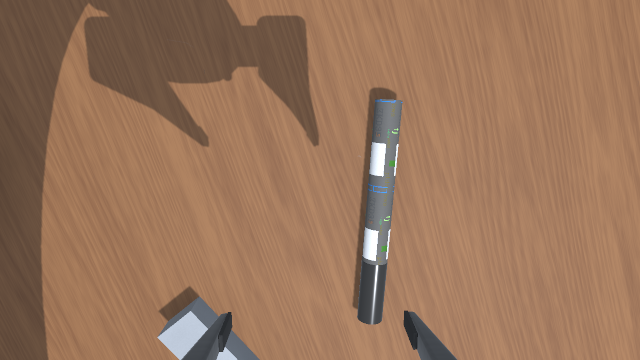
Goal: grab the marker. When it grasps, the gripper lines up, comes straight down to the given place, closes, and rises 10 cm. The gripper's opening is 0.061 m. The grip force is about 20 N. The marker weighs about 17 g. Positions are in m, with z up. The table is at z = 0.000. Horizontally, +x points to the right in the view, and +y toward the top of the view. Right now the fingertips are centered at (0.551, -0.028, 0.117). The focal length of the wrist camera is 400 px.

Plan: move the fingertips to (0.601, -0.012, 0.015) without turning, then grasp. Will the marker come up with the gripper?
No

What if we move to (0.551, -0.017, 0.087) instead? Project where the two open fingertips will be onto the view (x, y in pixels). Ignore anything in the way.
(245, 256) and (389, 255)

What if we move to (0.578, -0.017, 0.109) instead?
(308, 278) and (472, 276)

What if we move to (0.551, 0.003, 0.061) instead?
(253, 196) and (381, 195)

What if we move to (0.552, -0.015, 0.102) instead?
(241, 266) and (399, 265)
